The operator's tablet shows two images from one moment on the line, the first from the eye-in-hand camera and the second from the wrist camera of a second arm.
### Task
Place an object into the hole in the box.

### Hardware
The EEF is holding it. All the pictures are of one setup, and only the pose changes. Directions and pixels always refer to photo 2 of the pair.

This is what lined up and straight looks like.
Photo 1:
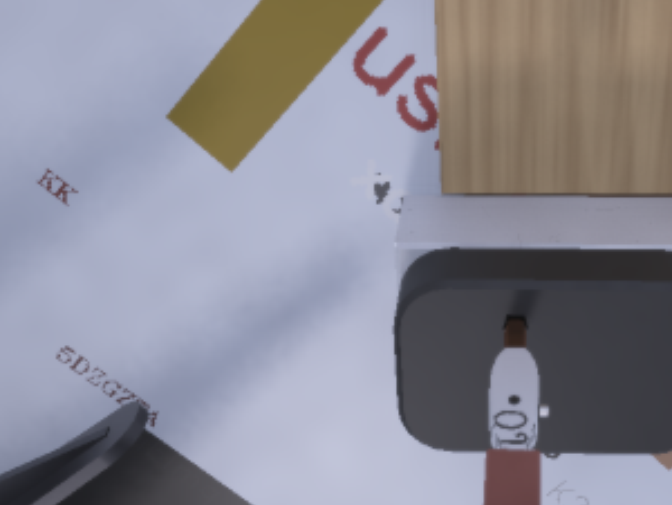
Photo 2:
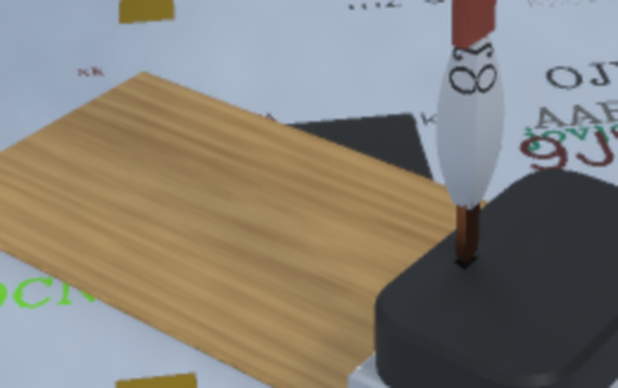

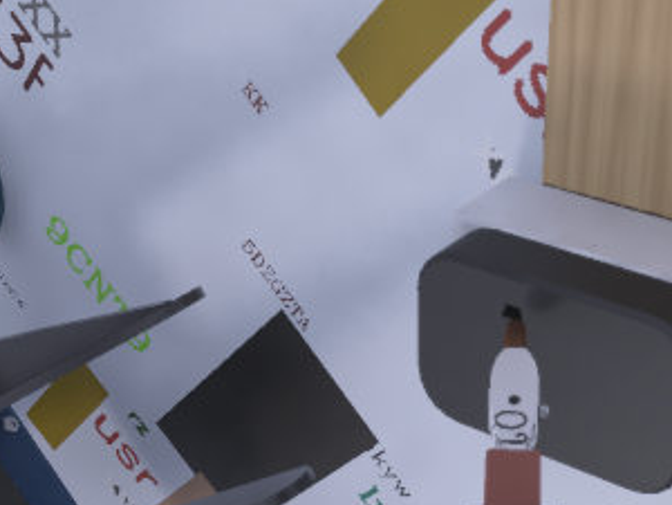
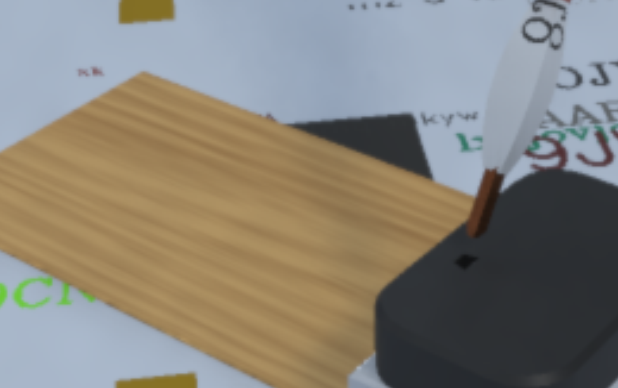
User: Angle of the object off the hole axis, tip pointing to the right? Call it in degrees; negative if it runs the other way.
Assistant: -16
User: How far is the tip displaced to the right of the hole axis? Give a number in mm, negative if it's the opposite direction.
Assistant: 1.2
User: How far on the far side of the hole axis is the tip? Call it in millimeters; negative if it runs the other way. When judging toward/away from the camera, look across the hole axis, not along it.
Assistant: 2.7
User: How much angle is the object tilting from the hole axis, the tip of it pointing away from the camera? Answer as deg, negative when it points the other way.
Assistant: -27
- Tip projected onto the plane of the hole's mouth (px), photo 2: (472, 252)
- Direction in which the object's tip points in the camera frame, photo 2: [-0.30, 0.91, 0.27]

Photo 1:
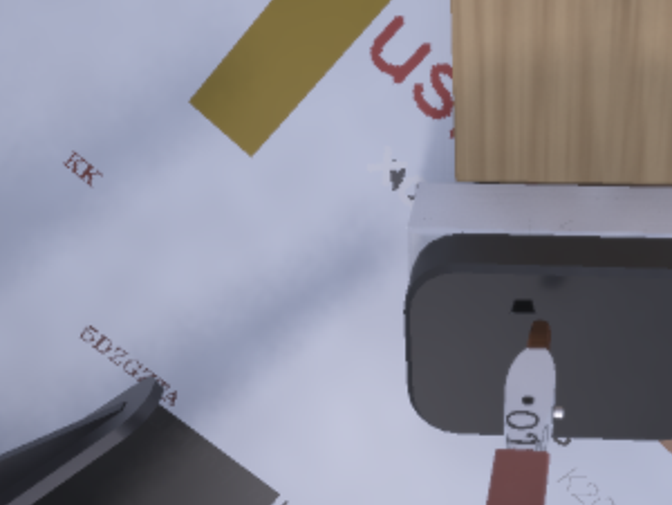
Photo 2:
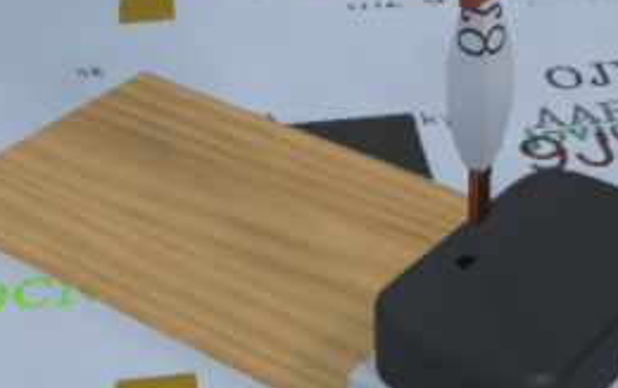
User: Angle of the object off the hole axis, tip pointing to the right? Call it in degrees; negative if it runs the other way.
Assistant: 1
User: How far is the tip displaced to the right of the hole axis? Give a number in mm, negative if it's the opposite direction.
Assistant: 2.1
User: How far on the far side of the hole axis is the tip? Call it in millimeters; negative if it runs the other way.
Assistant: 3.2
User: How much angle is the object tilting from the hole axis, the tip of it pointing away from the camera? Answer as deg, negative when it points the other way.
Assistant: 2
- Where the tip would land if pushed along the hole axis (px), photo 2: (476, 250)
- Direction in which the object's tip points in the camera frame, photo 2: [0.05, 0.72, 0.69]
